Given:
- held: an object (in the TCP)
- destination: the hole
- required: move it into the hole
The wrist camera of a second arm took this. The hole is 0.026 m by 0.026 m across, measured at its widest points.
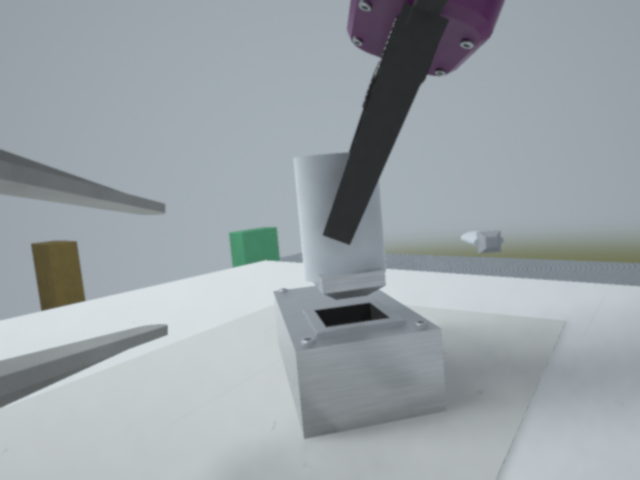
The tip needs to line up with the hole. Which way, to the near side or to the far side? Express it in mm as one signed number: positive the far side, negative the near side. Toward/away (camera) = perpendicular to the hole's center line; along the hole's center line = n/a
0.1

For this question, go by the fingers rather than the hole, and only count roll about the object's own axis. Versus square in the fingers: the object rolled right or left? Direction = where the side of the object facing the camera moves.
Right
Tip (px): (347, 294)
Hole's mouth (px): (349, 313)
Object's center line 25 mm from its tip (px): (342, 235)
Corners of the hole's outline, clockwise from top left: (314, 310), (370, 302), (390, 317), (326, 327)
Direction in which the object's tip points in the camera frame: [0.09, 0.99, 0.09]
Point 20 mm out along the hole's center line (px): (346, 266)
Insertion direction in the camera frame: [0.09, 0.99, 0.10]

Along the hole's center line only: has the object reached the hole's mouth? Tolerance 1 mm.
No
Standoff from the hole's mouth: 8.4 mm
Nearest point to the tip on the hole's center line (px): (348, 294)
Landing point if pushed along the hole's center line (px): (349, 313)
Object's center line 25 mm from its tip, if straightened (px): (342, 235)
